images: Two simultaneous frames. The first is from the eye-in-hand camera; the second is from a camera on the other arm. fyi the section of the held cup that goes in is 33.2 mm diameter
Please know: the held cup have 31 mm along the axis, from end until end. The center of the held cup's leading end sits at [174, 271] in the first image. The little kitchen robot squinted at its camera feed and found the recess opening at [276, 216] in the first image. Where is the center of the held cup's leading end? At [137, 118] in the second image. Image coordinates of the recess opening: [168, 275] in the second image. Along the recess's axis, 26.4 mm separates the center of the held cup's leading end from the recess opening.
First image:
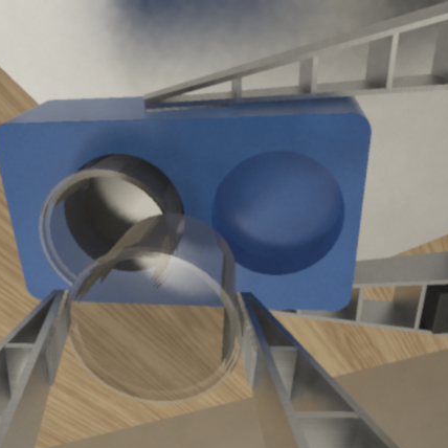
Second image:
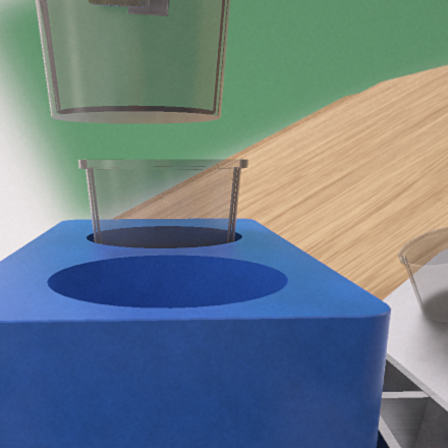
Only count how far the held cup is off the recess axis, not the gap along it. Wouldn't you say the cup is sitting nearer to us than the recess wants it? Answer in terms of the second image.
No
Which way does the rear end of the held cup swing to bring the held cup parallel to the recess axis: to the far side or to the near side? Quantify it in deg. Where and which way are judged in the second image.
0°
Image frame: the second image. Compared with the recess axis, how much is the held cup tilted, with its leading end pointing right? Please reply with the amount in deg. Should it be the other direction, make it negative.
0
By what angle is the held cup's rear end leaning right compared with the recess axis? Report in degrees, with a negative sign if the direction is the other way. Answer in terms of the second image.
0
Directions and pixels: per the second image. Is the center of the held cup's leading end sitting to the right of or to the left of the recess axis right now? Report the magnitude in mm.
5 mm left
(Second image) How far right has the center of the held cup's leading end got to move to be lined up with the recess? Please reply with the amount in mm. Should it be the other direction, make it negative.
5
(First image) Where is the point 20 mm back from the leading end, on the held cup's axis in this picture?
[159, 309]
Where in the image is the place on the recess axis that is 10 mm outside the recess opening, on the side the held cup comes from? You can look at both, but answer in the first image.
[275, 230]
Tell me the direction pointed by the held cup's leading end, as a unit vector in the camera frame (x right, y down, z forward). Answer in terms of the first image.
[0.18, -0.52, 0.84]
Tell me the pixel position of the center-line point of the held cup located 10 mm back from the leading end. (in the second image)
[135, 64]
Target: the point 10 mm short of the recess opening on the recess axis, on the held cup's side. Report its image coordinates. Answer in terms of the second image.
[167, 214]
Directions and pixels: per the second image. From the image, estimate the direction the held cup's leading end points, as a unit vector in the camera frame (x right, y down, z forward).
[0.00, 0.96, 0.27]
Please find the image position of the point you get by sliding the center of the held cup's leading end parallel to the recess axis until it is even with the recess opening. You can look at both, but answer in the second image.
[140, 249]
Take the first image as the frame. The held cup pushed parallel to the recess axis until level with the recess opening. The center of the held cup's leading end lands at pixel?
[189, 233]
